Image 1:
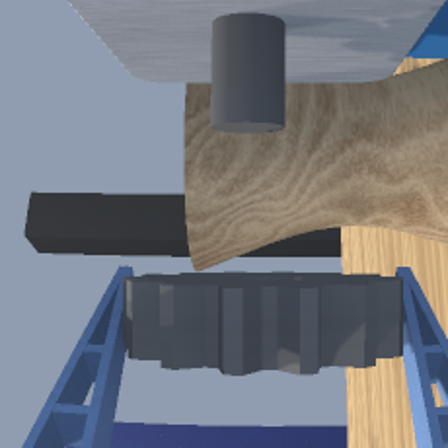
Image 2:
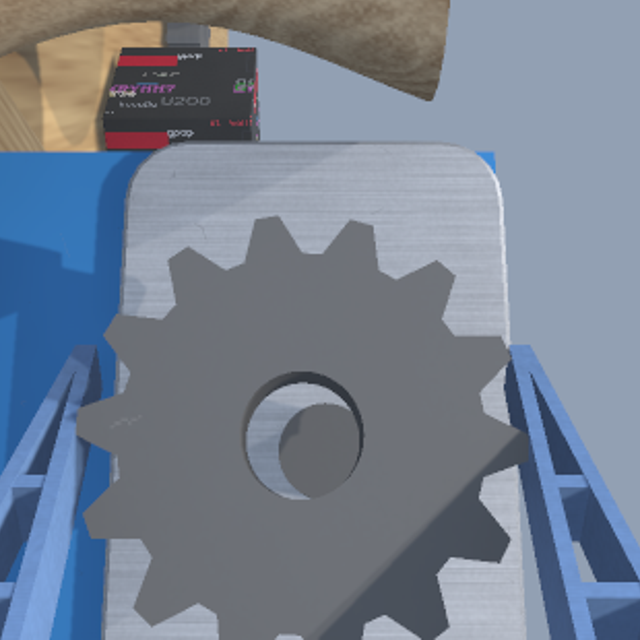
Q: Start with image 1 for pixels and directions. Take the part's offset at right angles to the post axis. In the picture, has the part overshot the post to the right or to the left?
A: It has overshot to the right.
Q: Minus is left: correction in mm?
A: -2.9 mm
